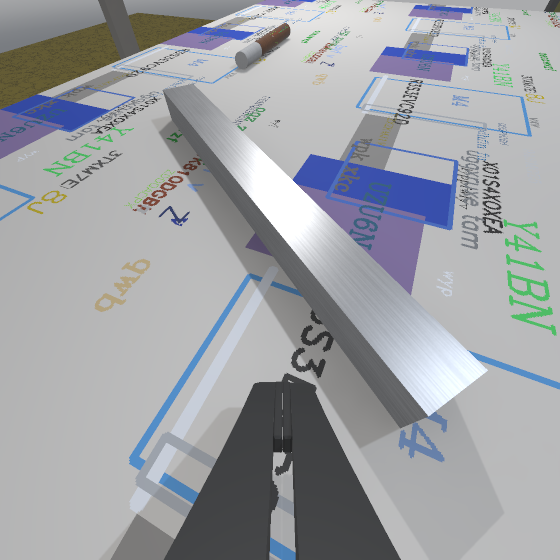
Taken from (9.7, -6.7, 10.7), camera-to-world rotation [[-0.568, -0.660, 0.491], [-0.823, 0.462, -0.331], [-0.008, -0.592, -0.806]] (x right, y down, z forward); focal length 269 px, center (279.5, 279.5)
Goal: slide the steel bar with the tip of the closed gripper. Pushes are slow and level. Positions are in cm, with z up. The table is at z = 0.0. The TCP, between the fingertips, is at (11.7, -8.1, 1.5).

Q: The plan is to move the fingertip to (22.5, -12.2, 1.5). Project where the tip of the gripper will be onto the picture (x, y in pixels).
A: (232, 183)

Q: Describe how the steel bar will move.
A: It slides along with almost no turn.

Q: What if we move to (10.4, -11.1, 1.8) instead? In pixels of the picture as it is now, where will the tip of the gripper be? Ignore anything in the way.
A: (379, 365)

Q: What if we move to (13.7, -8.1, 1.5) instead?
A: (250, 340)
